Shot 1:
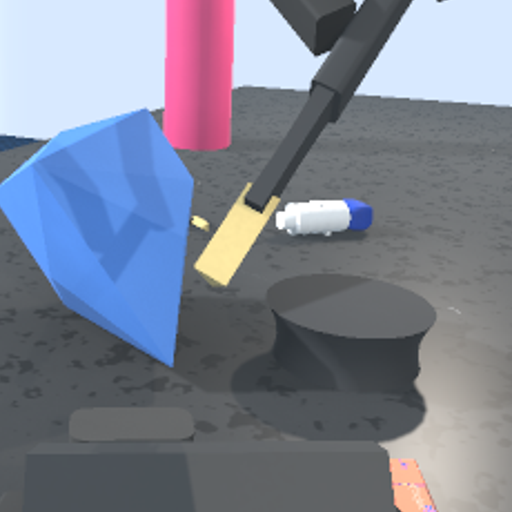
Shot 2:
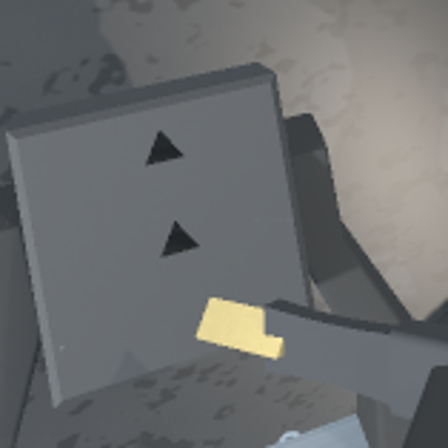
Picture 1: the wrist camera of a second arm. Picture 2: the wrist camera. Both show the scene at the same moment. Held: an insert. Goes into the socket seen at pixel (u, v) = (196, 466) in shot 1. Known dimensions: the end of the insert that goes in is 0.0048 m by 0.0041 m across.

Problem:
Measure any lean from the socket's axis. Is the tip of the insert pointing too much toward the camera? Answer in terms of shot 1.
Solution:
No
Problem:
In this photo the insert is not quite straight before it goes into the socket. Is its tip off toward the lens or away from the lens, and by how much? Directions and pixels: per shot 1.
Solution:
Away from the lens, 2.1°
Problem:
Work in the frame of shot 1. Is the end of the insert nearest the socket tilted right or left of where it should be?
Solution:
left
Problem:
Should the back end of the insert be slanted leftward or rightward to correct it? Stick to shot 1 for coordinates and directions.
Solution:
It should be slanted leftward.
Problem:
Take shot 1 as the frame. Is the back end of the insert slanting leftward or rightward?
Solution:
It slants rightward.
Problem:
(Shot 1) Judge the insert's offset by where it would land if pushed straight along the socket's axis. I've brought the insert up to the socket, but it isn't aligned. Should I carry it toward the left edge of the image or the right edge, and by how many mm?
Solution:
The left edge, 3 mm
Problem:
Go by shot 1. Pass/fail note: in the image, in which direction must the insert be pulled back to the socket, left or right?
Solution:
Left
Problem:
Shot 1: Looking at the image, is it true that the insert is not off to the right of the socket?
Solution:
No
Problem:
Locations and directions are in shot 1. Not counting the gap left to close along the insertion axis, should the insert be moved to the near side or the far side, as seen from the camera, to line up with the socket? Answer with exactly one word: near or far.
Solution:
far
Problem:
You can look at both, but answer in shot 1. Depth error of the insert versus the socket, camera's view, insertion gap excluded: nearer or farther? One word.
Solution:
nearer
